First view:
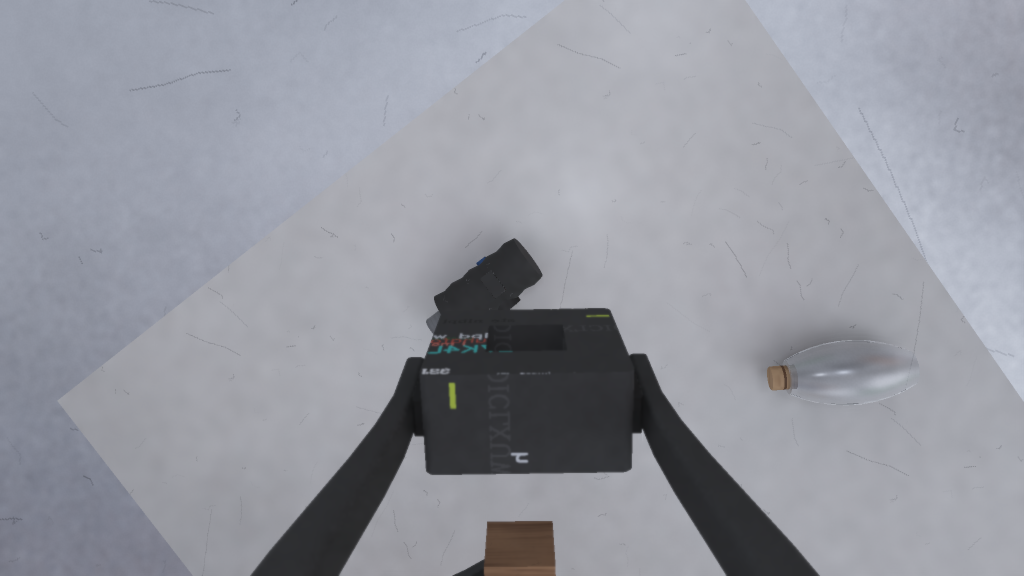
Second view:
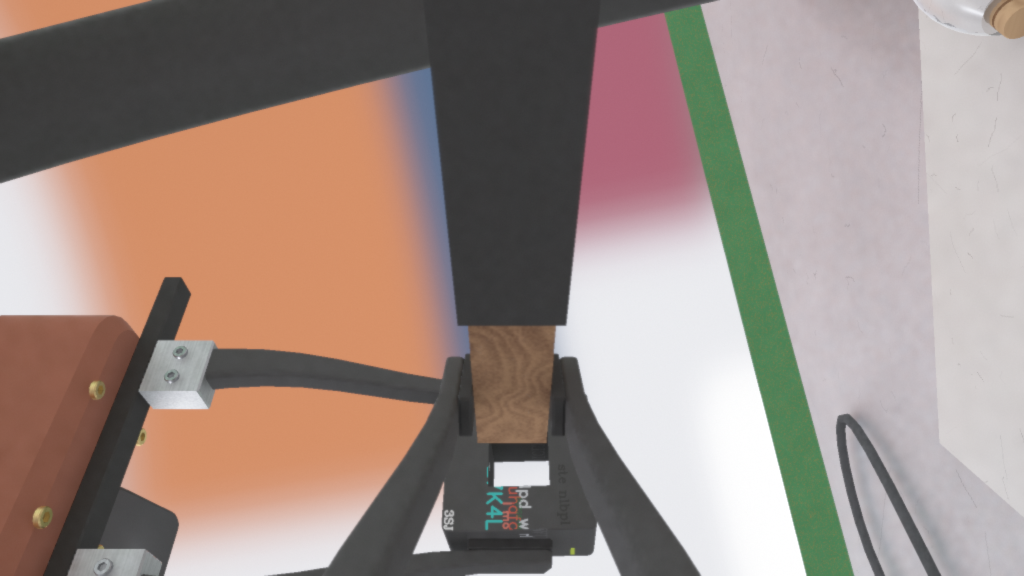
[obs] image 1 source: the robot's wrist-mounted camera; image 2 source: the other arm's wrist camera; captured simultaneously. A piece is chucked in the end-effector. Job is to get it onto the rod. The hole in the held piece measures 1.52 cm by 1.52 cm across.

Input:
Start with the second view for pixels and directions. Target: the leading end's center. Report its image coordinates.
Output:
[518, 457]
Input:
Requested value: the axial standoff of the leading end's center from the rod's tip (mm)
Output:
27
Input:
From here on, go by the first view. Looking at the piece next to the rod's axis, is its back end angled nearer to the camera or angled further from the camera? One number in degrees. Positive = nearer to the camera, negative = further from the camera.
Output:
-3
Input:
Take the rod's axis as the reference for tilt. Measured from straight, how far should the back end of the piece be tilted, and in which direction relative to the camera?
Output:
3°, toward the camera
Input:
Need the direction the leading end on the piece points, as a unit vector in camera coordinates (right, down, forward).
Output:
[0.02, 0.96, 0.27]
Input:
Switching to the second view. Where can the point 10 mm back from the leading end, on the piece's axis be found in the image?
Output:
[520, 473]
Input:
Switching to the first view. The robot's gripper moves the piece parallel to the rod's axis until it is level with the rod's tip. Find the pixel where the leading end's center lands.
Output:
[529, 537]
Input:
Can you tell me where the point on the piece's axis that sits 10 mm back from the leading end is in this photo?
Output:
[526, 381]
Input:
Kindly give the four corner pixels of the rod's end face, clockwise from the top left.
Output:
[487, 521], [552, 520], [555, 566], [483, 567]
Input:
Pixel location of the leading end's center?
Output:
[527, 426]
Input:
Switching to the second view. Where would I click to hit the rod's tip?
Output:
[511, 412]
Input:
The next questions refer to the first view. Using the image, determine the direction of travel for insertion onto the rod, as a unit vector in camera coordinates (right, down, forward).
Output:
[0.02, 0.95, 0.32]
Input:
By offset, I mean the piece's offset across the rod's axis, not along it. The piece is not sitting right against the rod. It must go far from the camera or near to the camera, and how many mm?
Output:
Near to the camera, by 2 mm.
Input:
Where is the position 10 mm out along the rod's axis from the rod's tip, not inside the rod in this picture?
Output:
[518, 503]
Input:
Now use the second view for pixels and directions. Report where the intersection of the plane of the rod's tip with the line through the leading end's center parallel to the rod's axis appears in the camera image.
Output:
[519, 403]
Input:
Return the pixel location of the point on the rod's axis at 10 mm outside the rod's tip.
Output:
[511, 433]
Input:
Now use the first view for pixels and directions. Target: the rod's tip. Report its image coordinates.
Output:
[519, 542]
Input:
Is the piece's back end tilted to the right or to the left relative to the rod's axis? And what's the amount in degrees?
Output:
0°
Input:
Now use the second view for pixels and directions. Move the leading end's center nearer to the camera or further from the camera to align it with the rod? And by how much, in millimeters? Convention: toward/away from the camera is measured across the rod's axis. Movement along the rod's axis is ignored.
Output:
2 mm nearer
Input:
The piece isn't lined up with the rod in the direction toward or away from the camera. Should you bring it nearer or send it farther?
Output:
Nearer
